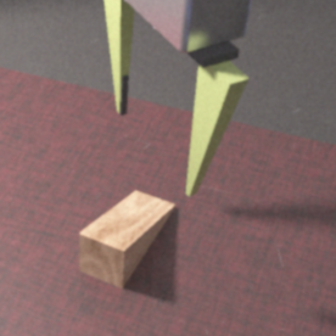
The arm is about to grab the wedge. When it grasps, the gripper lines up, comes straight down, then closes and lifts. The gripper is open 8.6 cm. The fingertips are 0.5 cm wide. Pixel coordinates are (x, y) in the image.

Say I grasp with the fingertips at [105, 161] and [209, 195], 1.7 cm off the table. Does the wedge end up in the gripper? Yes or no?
No
